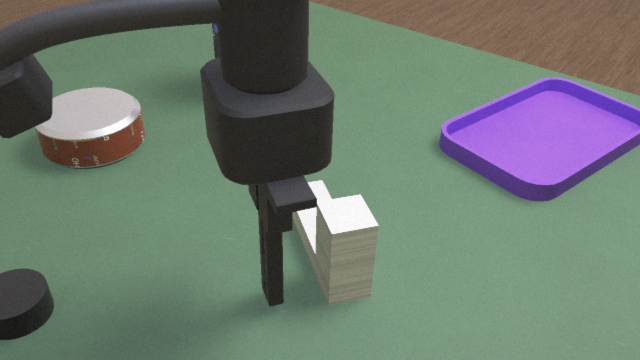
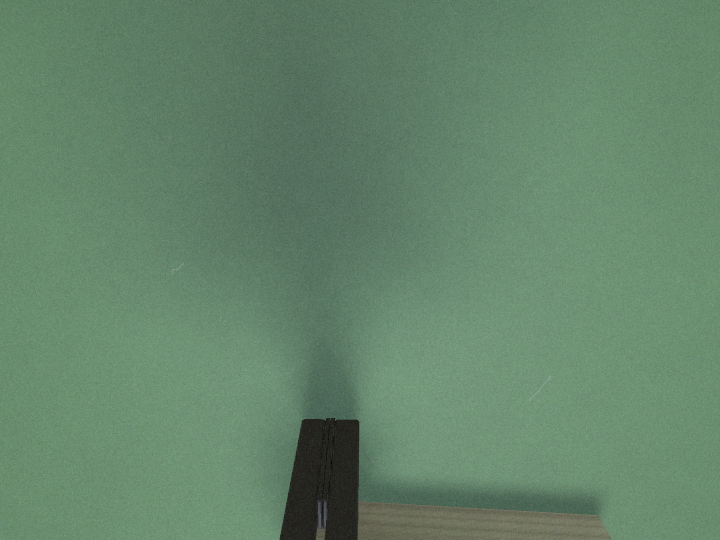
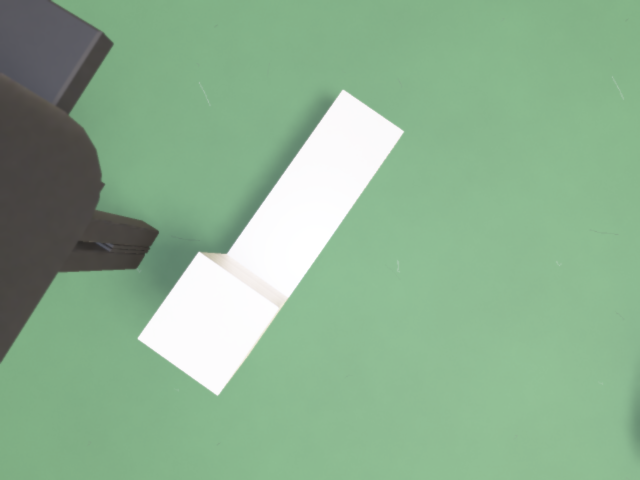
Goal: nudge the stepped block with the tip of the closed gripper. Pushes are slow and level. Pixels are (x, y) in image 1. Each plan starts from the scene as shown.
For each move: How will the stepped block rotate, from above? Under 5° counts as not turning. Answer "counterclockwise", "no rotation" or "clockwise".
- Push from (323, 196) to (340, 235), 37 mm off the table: no rotation
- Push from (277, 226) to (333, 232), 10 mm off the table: clockwise
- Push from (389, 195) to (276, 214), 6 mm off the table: counterclockwise
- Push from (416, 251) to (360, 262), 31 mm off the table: clockwise
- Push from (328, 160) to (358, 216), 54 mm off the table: clockwise
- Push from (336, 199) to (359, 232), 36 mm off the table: clockwise
